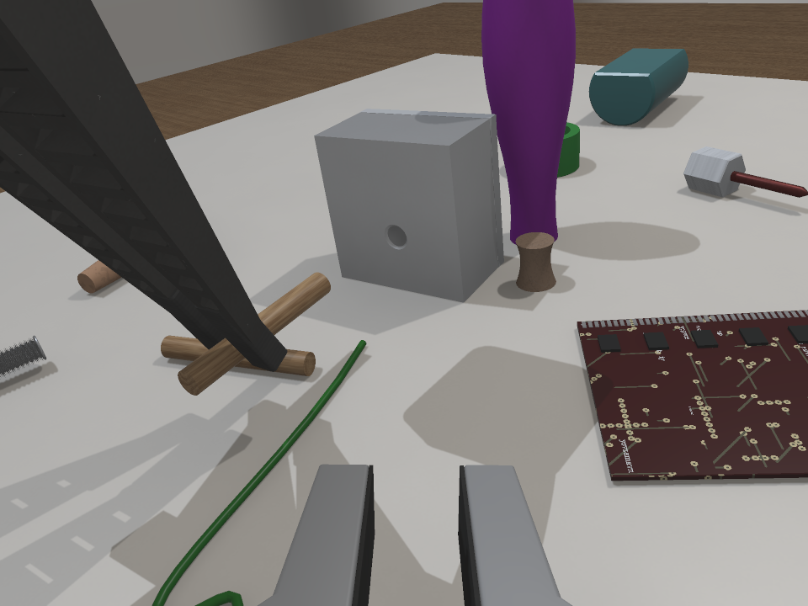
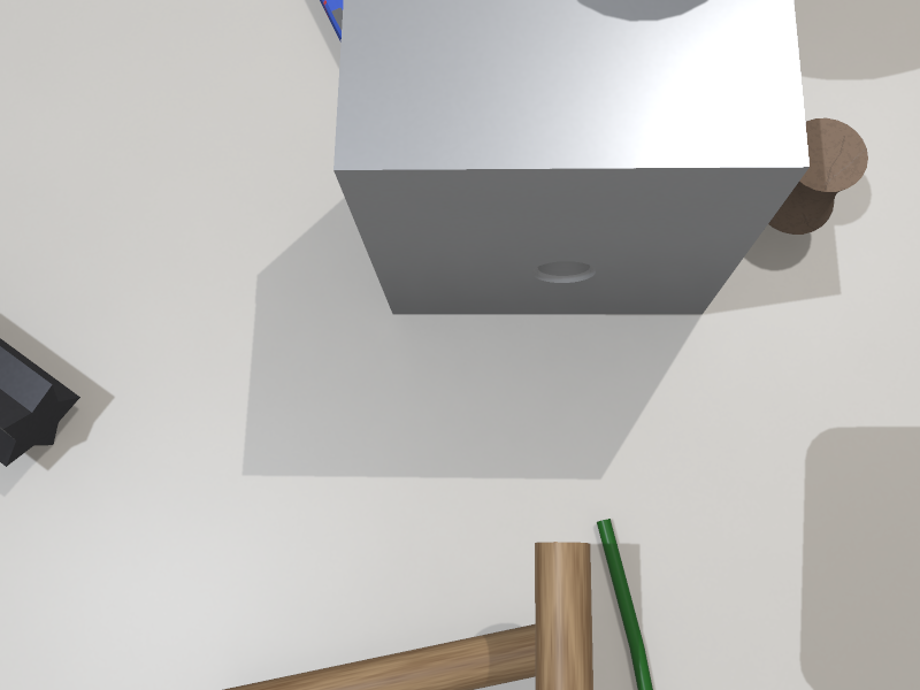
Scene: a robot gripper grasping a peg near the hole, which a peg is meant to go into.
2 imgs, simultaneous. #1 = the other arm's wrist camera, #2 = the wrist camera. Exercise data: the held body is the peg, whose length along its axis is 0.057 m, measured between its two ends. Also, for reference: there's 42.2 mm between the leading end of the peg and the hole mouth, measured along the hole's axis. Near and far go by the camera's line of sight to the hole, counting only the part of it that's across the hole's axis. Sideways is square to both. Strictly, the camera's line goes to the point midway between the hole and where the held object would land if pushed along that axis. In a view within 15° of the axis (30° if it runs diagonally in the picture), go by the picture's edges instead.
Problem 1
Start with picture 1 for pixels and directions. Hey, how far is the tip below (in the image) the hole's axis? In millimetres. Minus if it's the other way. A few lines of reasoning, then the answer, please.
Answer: Tip at (321, 283), hole at (395, 237)
Gap along the axis ≈ 42.2 mm
Pushed straight in, it lands at (392, 229)
Its miss has a component of 8.2 px up in the image
Scale that way ≈ 2.73 px/mm
Offset = 8.2 / 2.73 = 3.0 mm
Answer: -3.0
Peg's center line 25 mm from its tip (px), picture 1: (269, 322)
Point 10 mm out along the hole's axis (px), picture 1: (380, 248)
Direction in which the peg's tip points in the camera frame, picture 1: [0.54, -0.49, 0.69]
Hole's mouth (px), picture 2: (563, 272)
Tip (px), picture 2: (562, 543)
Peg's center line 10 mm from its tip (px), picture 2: (563, 616)
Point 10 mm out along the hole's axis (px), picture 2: (564, 333)
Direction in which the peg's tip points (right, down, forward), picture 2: [0.02, -0.97, 0.26]
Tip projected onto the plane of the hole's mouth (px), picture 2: (558, 265)
